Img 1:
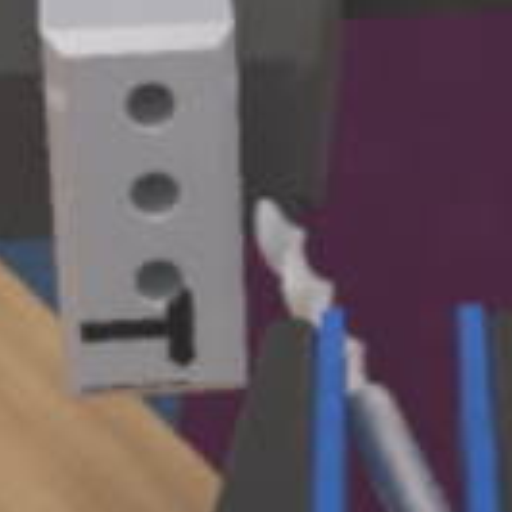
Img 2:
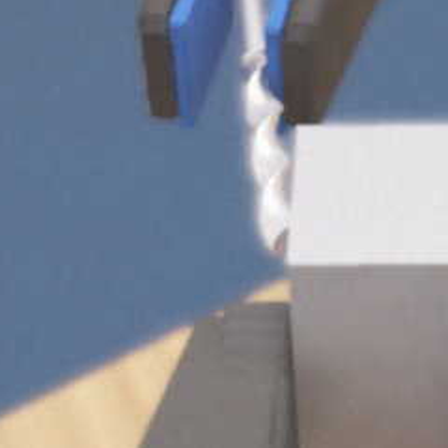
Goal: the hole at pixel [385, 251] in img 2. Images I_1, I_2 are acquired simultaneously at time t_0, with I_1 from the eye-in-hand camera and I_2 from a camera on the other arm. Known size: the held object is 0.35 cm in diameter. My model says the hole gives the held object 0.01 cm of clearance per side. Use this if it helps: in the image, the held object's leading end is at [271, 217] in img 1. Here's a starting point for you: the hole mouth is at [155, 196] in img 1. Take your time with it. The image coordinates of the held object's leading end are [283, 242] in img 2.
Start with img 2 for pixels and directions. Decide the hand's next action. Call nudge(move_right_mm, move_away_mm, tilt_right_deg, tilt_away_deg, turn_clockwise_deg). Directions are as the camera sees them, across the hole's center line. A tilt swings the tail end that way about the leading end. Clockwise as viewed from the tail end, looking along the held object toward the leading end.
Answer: nudge(8.5, -1.6, 8, -1, 0)
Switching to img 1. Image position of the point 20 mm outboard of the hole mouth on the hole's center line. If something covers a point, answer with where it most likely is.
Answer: [167, 322]
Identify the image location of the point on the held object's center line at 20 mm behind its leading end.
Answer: [335, 344]
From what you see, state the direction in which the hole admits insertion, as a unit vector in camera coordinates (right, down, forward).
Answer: [-0.11, -0.42, 0.90]
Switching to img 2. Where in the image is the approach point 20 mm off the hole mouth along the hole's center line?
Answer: [384, 115]
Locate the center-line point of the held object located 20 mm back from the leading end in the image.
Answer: [264, 112]
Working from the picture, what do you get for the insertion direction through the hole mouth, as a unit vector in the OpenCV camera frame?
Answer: [0.00, 0.66, -0.75]
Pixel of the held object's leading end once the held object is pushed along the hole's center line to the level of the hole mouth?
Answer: [281, 262]
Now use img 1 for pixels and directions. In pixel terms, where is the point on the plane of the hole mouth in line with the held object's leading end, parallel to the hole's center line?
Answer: [268, 202]
